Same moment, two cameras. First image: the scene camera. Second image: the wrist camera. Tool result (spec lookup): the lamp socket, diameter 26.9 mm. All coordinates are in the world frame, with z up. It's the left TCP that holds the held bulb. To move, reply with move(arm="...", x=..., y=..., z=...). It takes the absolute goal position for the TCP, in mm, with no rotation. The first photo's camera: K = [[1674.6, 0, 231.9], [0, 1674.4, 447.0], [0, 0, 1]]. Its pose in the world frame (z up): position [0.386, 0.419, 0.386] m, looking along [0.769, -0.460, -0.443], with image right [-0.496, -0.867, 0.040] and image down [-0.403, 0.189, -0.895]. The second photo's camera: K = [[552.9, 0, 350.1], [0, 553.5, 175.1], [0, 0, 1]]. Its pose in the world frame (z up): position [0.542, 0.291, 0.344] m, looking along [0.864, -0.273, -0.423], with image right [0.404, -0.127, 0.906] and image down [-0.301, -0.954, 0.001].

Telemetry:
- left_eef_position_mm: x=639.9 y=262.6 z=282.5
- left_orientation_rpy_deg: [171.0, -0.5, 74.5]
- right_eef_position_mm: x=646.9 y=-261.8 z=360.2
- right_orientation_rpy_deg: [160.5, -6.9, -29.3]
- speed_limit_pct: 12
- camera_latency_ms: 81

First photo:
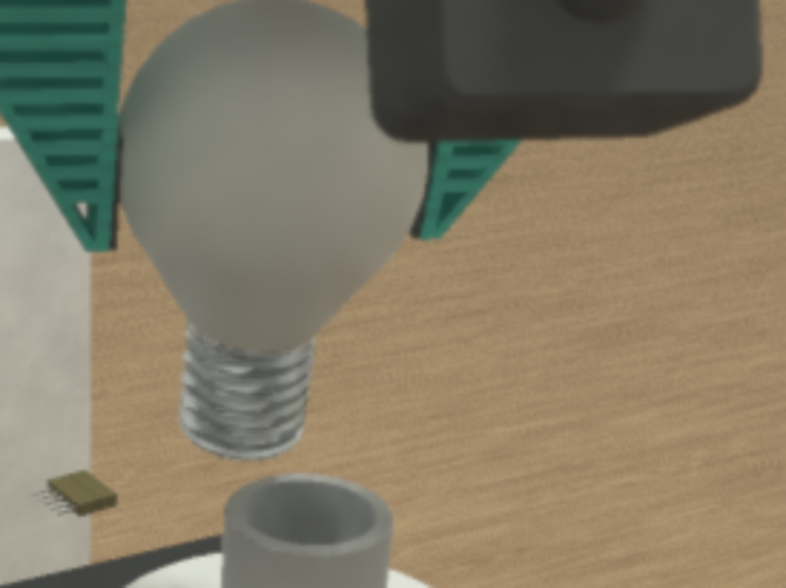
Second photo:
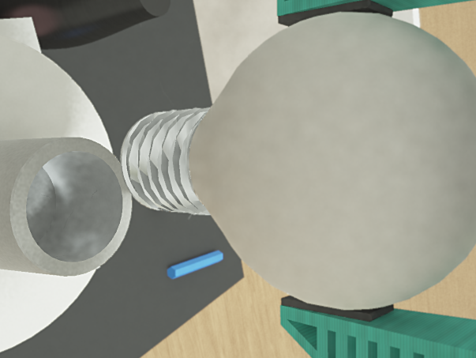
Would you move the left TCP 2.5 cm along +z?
move(arm="left", x=639.9, y=262.6, z=307.5)

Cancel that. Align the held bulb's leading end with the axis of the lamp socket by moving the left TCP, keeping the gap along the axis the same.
move(arm="left", x=622.4, y=256.5, z=282.5)
